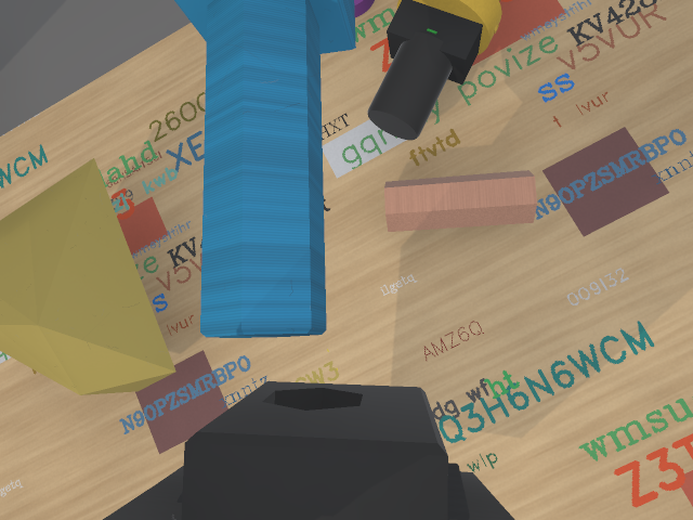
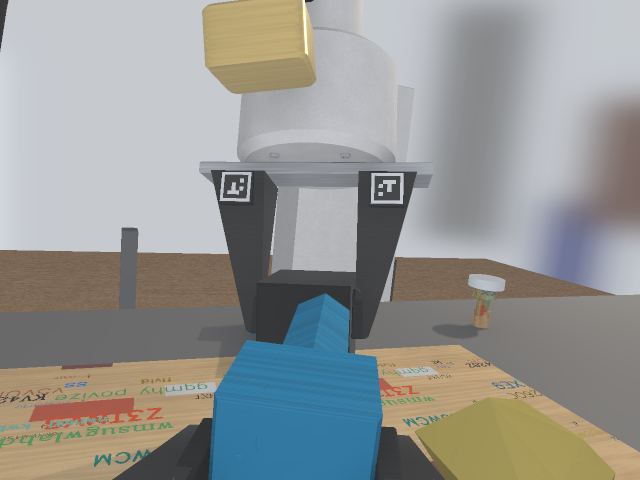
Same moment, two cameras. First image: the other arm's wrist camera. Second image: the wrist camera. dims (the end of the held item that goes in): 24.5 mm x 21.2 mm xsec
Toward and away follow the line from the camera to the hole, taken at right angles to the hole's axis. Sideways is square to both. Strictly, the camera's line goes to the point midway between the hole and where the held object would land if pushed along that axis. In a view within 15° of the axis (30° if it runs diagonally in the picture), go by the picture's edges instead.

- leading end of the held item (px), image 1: (266, 335)
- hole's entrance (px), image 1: (314, 397)
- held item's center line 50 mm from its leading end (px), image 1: (265, 96)
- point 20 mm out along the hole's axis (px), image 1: (317, 310)
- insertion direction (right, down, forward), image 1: [-0.02, 1.00, -0.06]
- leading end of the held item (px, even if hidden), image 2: (322, 320)
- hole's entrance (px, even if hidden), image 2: (311, 355)
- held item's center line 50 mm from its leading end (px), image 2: (311, 374)
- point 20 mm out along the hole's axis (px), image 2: (303, 369)
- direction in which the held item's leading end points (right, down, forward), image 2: [0.08, -0.16, 0.98]
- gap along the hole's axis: 0.016 m
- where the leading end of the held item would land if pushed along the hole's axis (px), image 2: (327, 312)
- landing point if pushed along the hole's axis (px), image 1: (263, 418)
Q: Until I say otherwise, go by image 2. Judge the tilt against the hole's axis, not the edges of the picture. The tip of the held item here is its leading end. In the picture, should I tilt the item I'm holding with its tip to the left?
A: No
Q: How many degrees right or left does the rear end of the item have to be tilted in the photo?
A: 6° left.
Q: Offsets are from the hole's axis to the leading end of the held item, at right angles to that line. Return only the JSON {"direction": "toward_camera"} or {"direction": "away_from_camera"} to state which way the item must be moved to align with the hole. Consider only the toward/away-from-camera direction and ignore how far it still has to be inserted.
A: {"direction": "away_from_camera"}
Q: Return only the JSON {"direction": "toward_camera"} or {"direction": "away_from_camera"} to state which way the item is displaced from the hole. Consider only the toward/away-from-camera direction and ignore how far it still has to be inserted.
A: {"direction": "toward_camera"}
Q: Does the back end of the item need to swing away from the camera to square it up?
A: No
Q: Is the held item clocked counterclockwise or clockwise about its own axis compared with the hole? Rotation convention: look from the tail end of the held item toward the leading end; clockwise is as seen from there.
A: clockwise
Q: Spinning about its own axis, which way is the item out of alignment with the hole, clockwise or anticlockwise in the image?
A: It's out clockwise.
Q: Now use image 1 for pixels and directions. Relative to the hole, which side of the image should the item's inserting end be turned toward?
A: Left
